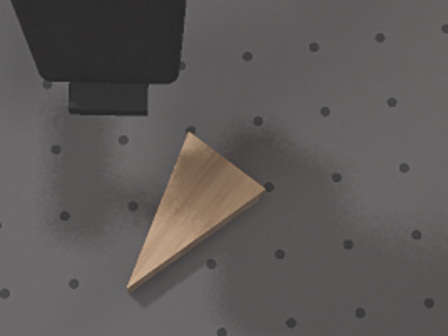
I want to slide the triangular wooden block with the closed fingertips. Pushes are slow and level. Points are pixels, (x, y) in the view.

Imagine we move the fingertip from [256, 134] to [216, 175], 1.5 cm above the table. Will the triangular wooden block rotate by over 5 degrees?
No
